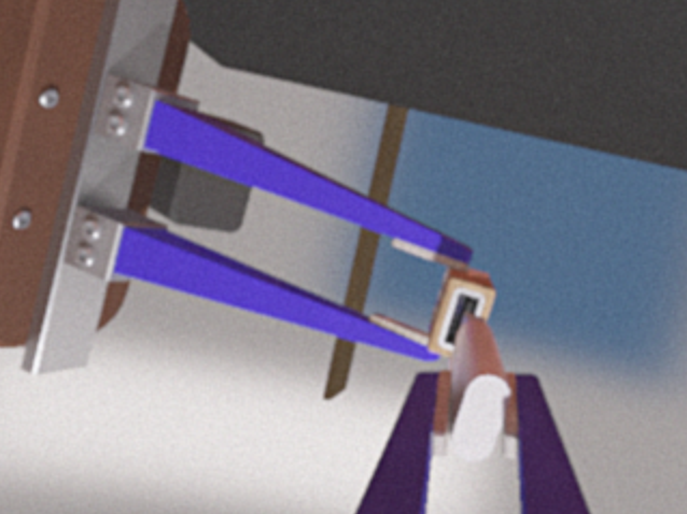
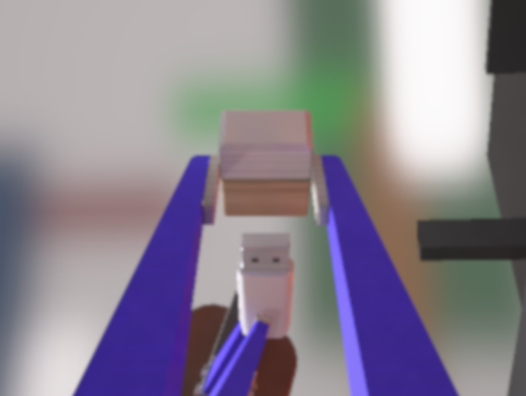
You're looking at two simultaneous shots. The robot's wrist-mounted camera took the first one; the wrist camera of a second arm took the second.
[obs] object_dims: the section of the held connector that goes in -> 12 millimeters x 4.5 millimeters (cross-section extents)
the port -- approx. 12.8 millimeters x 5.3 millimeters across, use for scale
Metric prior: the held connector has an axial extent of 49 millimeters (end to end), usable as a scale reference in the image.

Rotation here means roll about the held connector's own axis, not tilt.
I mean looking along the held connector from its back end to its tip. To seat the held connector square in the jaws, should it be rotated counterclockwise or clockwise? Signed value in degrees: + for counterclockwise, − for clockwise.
16

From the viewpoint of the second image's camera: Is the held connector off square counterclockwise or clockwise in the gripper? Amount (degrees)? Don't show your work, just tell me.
counterclockwise, 16°

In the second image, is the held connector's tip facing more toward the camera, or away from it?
toward

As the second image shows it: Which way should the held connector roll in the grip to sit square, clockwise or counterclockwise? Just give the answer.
clockwise
